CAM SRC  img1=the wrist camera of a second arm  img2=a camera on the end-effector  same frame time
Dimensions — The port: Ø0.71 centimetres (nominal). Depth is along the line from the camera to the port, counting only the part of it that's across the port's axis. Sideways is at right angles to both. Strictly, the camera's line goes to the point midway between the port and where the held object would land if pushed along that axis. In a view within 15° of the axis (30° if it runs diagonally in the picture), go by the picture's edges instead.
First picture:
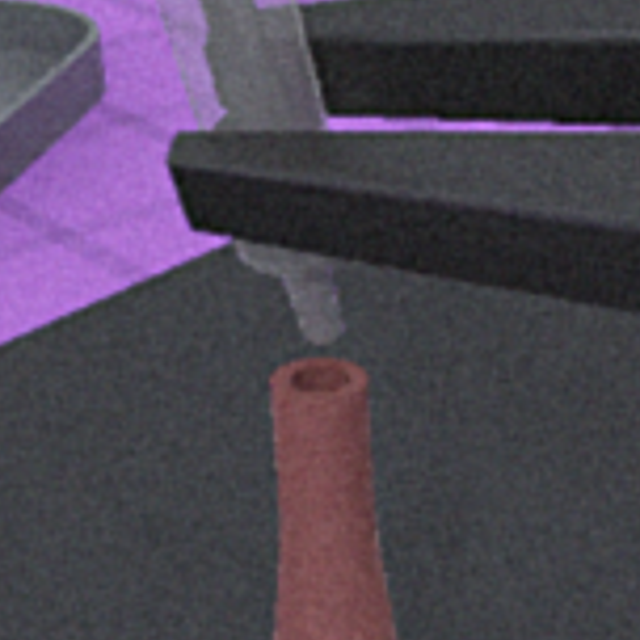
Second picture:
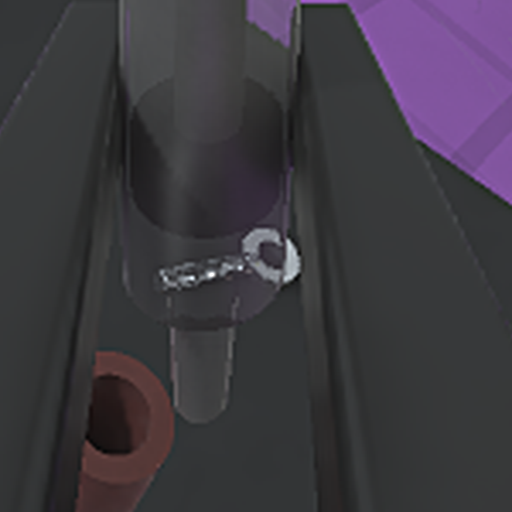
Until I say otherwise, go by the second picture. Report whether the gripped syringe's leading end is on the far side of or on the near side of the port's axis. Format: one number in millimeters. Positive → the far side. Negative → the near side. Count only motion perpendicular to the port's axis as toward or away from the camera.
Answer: 3.9
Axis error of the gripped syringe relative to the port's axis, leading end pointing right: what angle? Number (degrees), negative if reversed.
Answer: 21
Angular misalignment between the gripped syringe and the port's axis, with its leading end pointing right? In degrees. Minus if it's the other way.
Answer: 21
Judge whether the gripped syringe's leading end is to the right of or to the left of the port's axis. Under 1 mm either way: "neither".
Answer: Right
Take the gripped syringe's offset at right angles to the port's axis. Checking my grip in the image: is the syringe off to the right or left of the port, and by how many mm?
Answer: Right, 5.8 mm
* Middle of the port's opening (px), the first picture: [319, 379]
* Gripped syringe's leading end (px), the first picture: [323, 329]
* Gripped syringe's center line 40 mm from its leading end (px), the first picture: [244, 59]
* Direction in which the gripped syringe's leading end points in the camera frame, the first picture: [0.09, 0.53, 0.84]
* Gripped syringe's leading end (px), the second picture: [200, 398]
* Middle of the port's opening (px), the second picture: [113, 414]
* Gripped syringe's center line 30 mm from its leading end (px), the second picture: [208, 120]
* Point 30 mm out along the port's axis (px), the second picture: [253, 172]
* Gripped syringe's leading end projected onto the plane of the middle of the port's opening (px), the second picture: [187, 420]
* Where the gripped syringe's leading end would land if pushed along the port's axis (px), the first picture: [324, 353]
